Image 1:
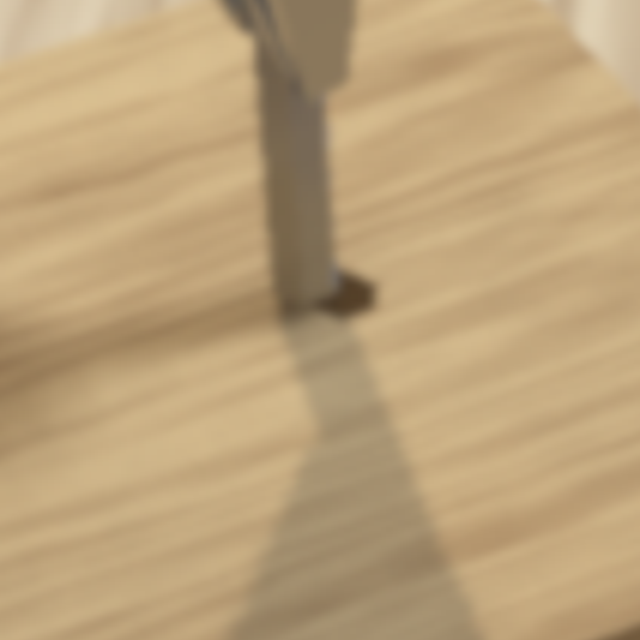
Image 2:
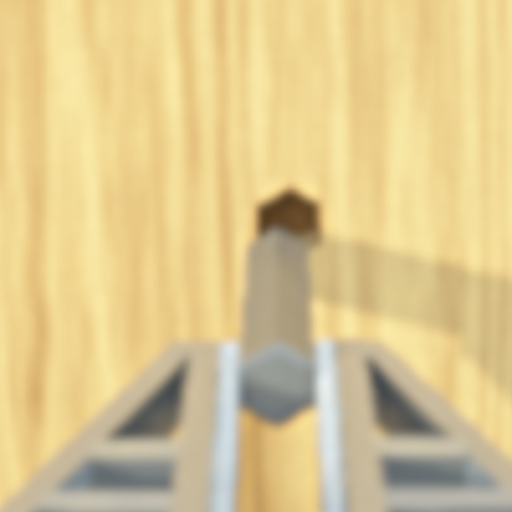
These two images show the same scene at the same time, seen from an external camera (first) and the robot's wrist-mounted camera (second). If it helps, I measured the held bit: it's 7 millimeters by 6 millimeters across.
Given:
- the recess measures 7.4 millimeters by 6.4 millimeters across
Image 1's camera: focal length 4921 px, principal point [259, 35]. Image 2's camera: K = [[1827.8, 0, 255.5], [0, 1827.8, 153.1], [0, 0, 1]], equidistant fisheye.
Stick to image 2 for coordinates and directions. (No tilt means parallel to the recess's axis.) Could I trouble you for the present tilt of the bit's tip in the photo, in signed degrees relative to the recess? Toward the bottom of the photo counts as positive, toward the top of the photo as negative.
-5°
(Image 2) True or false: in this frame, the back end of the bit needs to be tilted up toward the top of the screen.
True
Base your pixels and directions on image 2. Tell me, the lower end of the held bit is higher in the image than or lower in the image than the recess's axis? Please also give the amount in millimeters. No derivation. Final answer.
3 mm lower
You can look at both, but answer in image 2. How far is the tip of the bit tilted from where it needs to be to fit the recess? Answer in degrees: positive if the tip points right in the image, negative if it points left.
+2°
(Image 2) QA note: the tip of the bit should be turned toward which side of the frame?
Left
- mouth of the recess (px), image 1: [342, 294]
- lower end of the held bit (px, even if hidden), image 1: [304, 283]
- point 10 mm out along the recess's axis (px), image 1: [346, 214]
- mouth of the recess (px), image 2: [289, 224]
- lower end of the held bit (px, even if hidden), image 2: [277, 261]
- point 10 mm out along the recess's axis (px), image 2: [295, 241]
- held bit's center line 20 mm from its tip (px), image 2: [277, 323]
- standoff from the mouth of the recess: 2 mm
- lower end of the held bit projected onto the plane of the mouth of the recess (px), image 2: [276, 258]
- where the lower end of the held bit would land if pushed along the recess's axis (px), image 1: [304, 297]
